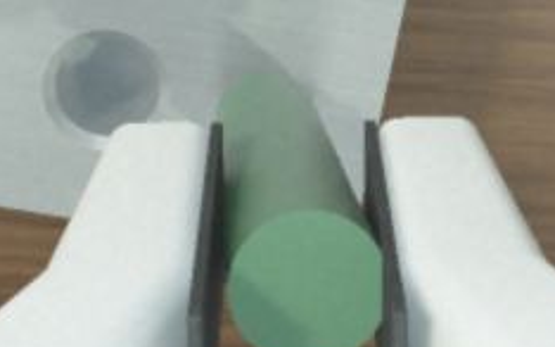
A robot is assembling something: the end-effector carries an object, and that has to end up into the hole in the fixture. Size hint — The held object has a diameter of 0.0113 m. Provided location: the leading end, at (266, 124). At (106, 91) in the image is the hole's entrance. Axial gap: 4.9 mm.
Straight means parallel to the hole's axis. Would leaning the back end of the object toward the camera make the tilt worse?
Yes

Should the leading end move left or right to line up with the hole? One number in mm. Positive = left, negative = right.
17.6

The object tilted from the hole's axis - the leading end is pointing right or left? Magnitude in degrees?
Left, 1.8°

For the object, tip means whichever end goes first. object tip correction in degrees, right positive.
1.8

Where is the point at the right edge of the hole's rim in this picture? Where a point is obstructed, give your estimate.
(158, 100)

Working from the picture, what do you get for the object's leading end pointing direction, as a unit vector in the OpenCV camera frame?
[-0.06, -0.16, 0.98]

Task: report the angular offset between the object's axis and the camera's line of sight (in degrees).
12.0°

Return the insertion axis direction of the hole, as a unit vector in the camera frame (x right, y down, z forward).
[0.00, -0.33, 0.95]

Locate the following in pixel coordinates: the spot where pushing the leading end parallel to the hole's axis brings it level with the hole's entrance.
(266, 107)
